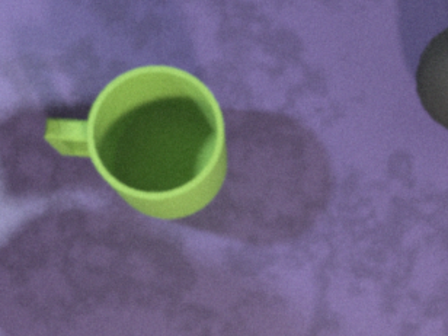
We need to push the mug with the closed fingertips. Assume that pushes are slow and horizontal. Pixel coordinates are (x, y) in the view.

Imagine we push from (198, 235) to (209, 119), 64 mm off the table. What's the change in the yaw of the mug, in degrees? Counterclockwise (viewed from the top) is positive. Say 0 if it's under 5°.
38

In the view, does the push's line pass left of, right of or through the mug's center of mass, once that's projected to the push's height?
Right of it

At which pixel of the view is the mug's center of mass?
(154, 148)
